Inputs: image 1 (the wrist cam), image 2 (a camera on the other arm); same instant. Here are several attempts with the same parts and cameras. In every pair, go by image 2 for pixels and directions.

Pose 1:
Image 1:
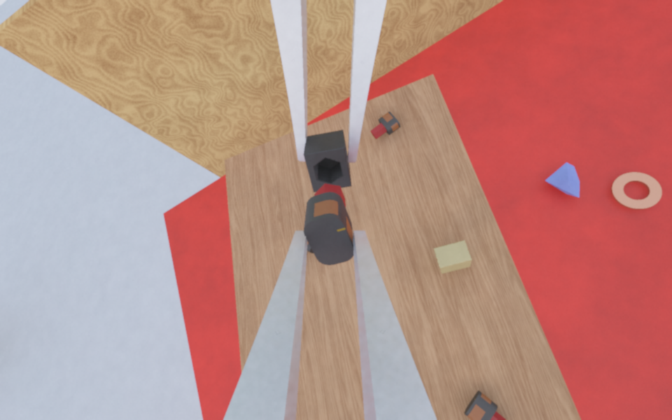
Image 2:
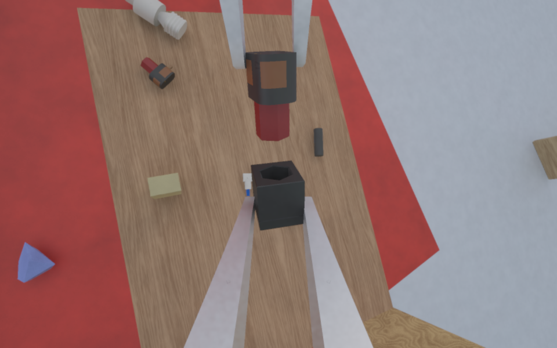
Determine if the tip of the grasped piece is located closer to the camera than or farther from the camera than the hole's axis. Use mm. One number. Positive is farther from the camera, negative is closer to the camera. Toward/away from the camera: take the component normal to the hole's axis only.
5.3

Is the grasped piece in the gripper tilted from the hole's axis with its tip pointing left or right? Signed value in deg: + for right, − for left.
0

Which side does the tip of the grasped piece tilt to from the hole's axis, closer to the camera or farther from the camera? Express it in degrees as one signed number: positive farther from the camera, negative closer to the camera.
1

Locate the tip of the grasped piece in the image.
[272, 136]

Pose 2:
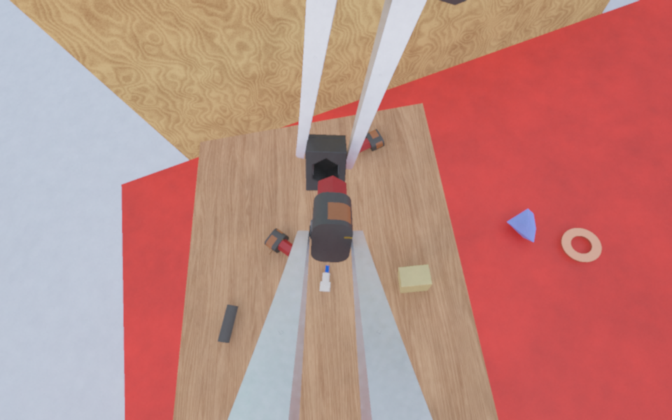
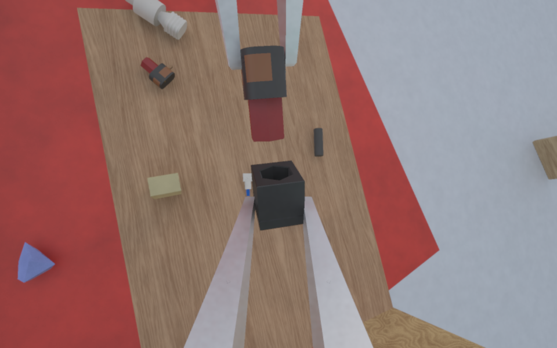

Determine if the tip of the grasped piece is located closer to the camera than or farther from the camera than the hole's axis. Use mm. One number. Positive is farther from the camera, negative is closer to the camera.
-1.8

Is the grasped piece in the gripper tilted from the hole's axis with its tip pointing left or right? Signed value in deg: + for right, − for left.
2

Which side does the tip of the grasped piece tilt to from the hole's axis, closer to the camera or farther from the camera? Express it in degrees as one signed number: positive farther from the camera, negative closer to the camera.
-11

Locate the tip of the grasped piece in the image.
[267, 139]

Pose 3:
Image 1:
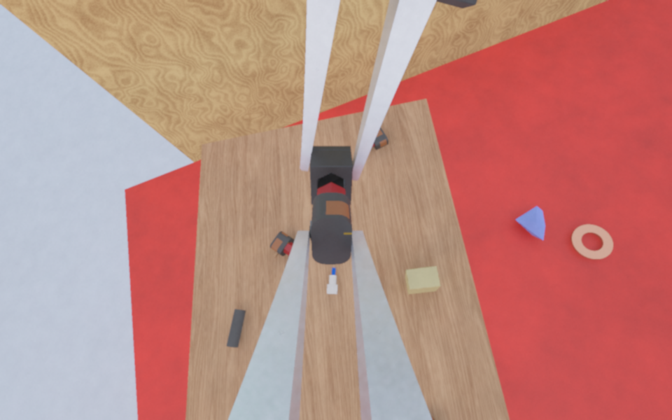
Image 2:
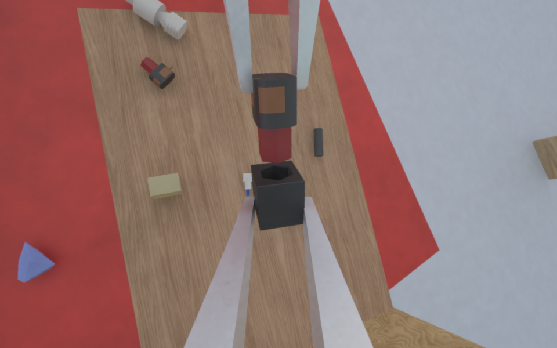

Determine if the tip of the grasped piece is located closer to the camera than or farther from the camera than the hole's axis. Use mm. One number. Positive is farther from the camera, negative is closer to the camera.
0.0

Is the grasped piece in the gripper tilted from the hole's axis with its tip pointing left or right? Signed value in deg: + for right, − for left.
0

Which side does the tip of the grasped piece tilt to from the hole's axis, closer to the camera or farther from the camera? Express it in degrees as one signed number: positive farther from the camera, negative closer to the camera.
0

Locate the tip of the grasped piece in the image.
[275, 156]

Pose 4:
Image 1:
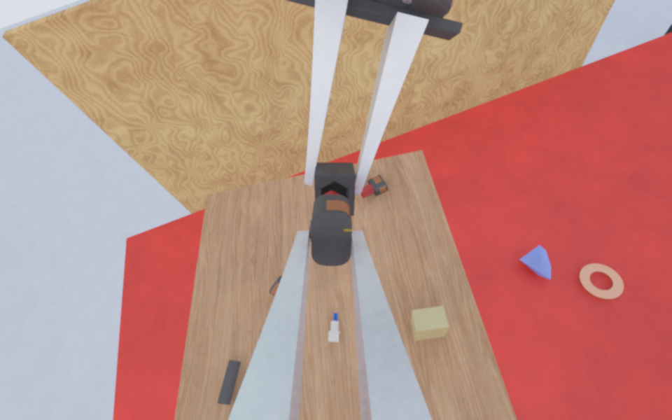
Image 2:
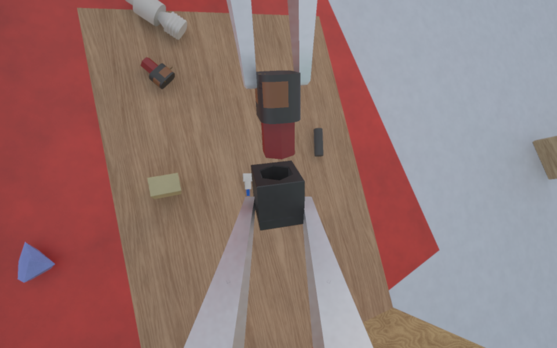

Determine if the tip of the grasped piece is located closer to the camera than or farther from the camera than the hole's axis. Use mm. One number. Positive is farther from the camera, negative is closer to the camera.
1.1

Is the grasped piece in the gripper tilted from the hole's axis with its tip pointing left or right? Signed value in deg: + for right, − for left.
0

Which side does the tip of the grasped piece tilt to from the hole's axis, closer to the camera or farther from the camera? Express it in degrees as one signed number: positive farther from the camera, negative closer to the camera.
-2

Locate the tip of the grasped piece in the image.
[278, 153]

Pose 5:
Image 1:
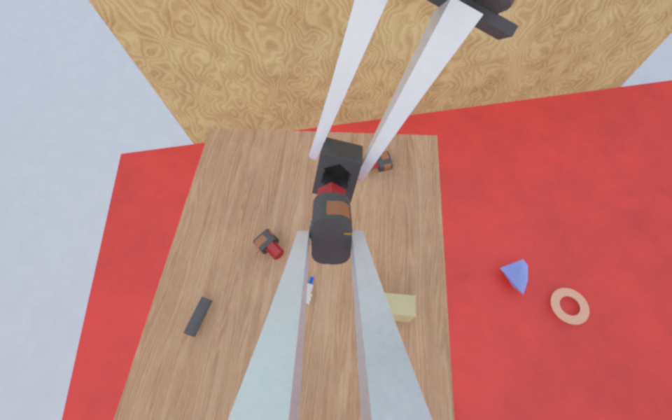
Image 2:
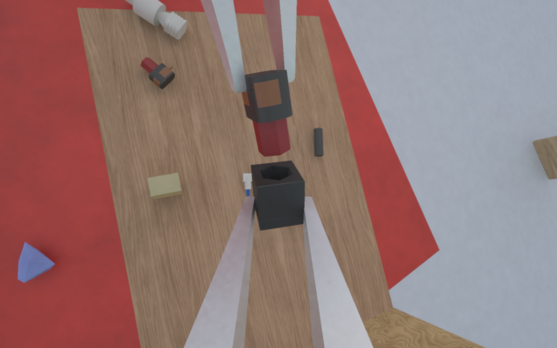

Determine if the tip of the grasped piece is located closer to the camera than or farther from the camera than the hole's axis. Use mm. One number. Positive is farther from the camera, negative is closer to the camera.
6.0

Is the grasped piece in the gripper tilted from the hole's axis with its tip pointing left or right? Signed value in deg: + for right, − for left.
7

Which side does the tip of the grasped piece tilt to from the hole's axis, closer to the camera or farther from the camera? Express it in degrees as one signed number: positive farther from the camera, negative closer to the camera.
-2

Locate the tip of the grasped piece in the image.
[274, 151]

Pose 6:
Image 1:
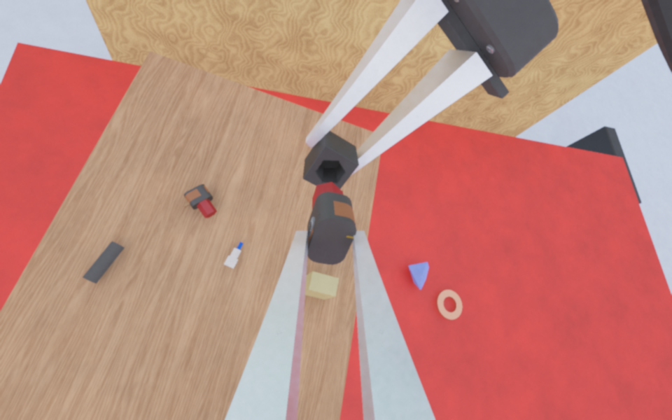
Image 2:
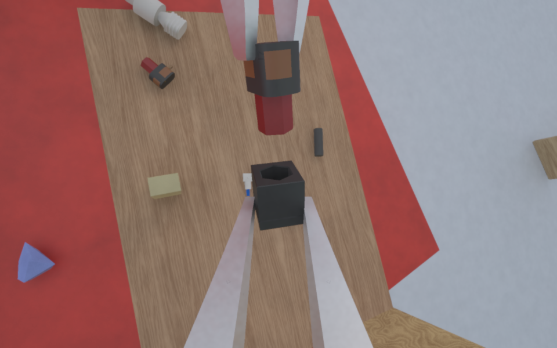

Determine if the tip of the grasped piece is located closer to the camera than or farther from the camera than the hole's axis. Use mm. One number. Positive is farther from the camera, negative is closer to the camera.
2.2

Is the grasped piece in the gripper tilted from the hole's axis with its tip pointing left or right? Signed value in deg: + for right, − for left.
2

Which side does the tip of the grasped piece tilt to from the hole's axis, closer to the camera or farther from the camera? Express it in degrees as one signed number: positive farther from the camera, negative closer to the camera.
1

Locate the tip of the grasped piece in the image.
[275, 130]
